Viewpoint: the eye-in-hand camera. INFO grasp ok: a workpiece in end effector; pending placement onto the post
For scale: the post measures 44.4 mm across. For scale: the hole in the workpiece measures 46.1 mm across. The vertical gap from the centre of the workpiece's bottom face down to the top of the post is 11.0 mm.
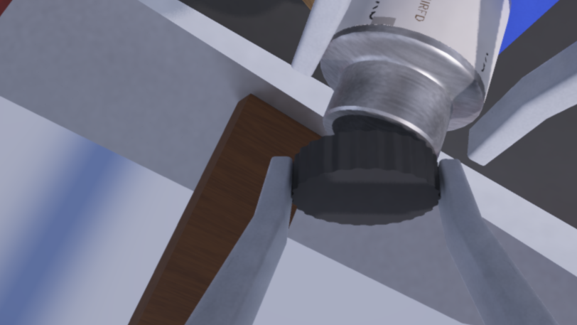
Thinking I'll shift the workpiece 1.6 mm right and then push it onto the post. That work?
Not yet. Swing the workpiece's back end 19° left and 7° to the far side, pivoting on its leading end. Then make that move, and slide it straight on.
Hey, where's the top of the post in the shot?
(378, 141)
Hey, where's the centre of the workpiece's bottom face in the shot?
(364, 166)
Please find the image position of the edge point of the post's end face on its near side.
(387, 117)
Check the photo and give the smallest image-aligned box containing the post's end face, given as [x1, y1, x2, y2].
[324, 109, 435, 169]
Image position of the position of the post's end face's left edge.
(324, 122)
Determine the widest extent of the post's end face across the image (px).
117 px
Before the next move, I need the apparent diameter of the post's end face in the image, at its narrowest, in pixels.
48 px
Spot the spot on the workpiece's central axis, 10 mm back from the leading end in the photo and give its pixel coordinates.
(365, 192)
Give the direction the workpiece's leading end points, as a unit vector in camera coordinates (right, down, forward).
[0.02, -0.89, 0.46]
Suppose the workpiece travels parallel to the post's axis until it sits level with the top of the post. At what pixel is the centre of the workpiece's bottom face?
(374, 139)
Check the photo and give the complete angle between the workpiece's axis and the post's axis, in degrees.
20°
